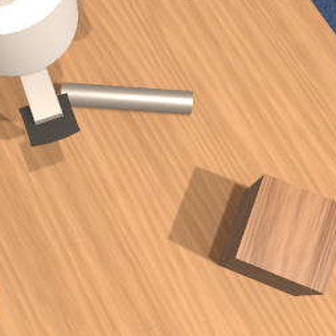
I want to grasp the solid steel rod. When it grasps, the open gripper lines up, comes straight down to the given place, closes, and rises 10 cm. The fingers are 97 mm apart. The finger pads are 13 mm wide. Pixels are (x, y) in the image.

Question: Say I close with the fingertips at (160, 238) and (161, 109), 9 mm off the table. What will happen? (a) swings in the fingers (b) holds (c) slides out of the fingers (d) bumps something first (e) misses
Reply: d
